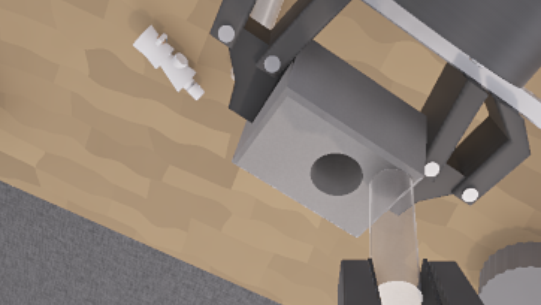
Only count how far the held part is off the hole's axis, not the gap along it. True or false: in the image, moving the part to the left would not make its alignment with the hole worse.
True

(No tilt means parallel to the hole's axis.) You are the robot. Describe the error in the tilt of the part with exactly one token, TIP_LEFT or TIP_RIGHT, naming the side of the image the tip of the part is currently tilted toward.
TIP_LEFT

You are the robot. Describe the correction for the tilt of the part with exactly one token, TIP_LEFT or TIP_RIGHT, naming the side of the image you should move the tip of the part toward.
TIP_RIGHT

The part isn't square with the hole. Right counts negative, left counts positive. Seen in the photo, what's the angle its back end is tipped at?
-5°

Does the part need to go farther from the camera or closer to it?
Closer to the camera, by 0.8 mm.
